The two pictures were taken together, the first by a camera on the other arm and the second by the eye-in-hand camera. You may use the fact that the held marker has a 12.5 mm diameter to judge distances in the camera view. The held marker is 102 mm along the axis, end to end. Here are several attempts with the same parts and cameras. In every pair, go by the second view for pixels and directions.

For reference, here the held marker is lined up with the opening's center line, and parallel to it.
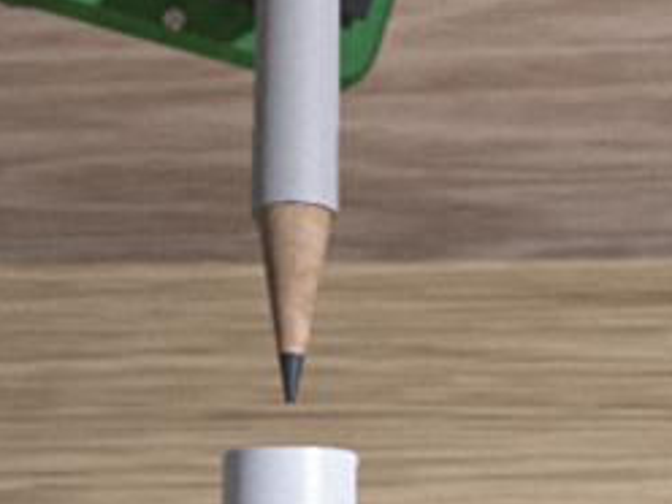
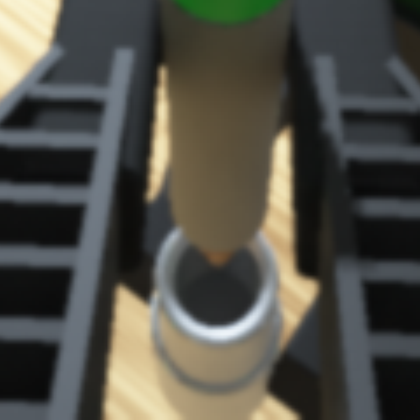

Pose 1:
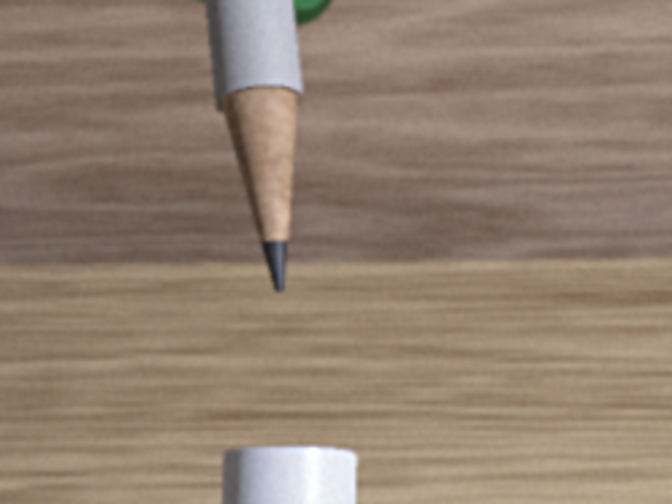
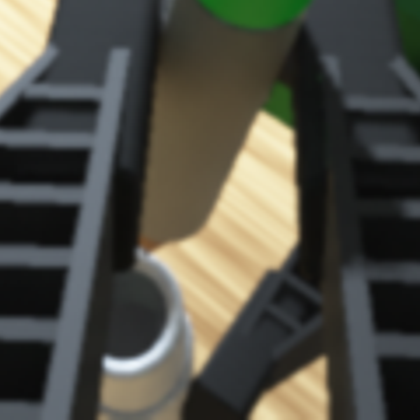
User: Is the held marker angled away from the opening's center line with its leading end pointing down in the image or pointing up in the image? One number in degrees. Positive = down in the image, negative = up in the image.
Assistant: -1
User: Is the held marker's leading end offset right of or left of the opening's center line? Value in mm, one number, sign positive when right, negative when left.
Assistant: +3.8
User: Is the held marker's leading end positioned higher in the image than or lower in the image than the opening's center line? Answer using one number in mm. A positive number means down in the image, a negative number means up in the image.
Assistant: -2.5
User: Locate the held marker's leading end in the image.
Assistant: x=145, y=251
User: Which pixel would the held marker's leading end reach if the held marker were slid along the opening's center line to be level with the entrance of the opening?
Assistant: x=150, y=294
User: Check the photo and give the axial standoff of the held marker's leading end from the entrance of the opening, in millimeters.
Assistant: 21.7 mm

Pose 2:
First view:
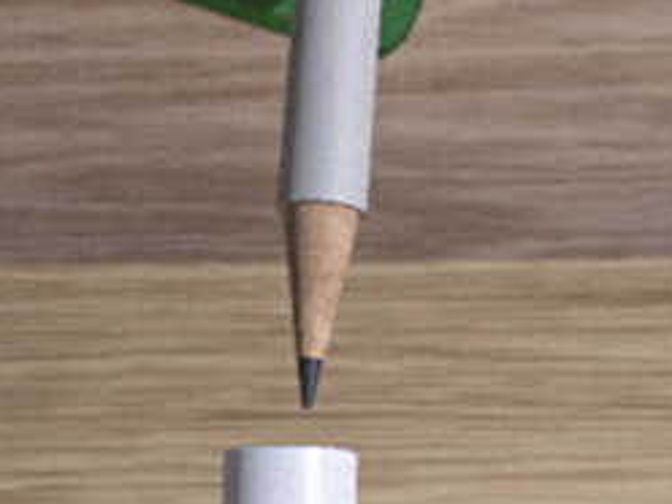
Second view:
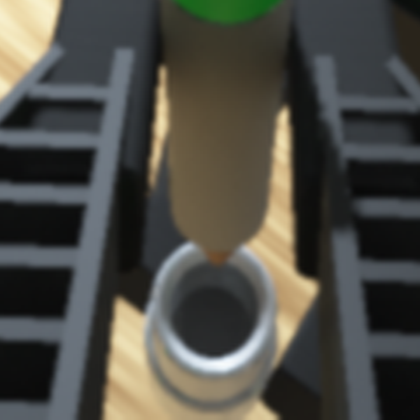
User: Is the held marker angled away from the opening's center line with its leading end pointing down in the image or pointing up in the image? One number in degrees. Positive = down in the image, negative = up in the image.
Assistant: +4
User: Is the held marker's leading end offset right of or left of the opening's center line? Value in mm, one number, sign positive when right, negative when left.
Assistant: +0.4
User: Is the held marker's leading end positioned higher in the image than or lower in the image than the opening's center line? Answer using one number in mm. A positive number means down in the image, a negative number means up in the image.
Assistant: -4.6
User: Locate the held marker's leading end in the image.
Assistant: x=218, y=264
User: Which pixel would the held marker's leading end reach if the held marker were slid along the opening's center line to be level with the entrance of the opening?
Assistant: x=217, y=272
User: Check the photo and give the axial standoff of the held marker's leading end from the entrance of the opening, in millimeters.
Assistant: 5.5 mm

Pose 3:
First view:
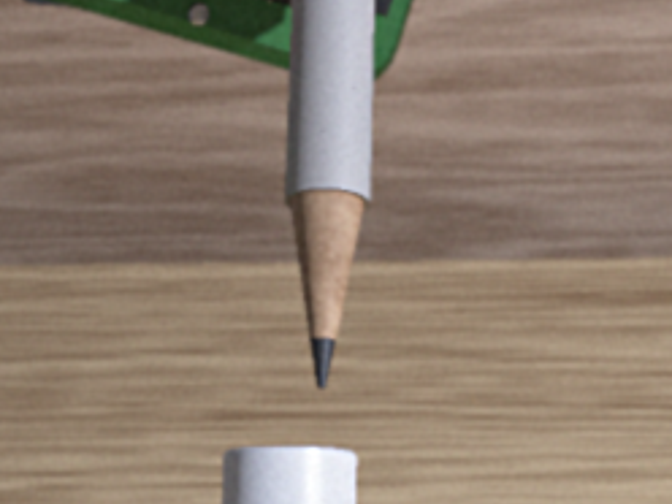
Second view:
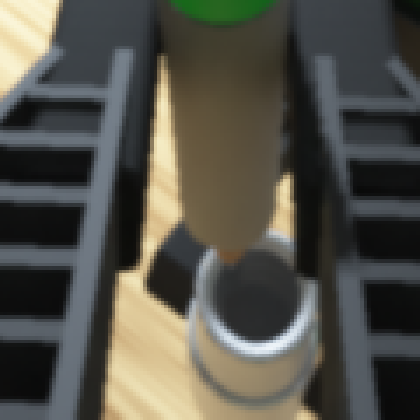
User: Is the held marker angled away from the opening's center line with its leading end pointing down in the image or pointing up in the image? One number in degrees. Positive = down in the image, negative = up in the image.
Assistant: 0
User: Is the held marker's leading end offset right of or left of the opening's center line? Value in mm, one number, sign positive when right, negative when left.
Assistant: -4.1
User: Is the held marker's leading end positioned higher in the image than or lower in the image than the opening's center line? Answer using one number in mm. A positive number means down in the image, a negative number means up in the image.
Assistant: -1.5
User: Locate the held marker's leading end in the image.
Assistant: x=230, y=262
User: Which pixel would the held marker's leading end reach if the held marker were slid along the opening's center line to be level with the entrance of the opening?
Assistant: x=229, y=281
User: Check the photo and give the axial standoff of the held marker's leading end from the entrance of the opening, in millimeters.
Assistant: 9.2 mm
